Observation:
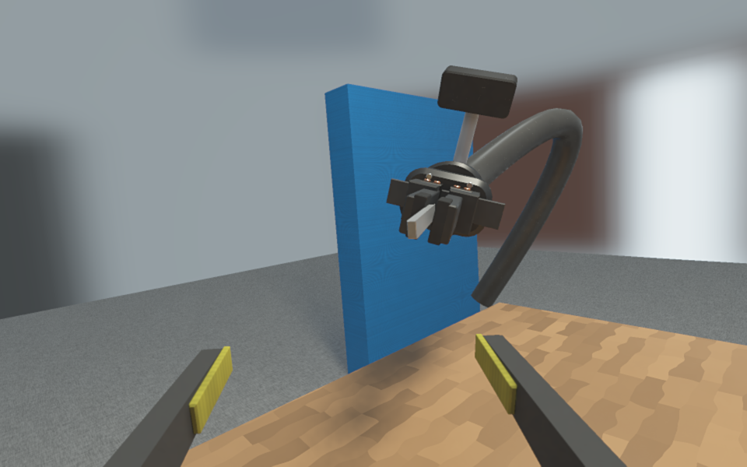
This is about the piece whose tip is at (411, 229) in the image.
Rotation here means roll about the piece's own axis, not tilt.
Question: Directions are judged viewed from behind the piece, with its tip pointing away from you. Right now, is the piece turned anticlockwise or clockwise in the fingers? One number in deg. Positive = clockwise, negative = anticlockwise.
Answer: 17

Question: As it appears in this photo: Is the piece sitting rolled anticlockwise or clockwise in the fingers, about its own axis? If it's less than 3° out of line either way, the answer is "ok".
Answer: Anticlockwise

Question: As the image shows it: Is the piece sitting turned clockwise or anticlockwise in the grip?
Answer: Anticlockwise

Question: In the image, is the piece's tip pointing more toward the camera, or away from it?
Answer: Toward
